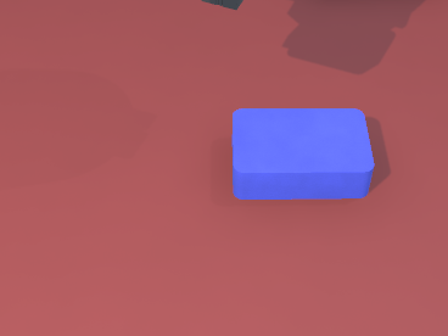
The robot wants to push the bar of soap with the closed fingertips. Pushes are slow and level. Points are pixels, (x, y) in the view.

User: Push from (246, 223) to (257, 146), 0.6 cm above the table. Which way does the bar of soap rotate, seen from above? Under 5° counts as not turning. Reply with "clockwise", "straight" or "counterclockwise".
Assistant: clockwise

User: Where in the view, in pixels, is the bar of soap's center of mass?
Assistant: (300, 152)

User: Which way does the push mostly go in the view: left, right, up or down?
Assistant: up
